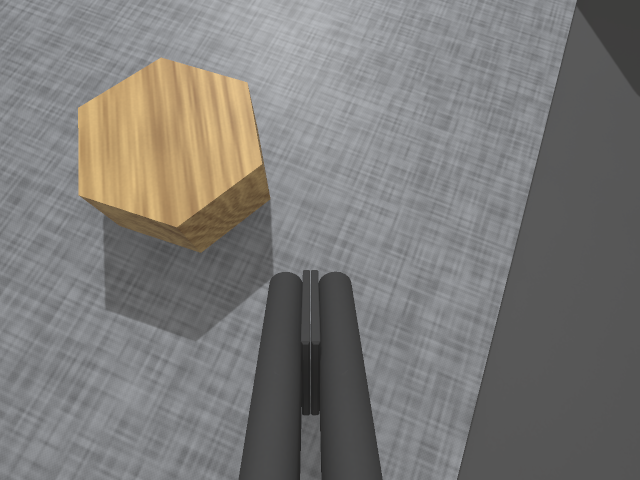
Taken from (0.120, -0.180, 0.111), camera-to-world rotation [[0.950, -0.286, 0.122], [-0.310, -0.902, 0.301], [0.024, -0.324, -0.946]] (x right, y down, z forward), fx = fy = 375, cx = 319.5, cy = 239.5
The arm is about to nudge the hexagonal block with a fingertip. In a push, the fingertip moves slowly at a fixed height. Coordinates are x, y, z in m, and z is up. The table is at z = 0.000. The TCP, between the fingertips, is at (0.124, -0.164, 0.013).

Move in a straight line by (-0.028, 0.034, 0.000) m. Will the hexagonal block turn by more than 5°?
Yes.

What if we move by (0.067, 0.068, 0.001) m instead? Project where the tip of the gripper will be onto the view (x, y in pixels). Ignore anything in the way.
(439, 49)

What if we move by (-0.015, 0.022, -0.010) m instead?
(239, 254)

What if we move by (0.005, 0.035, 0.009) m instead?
(288, 168)
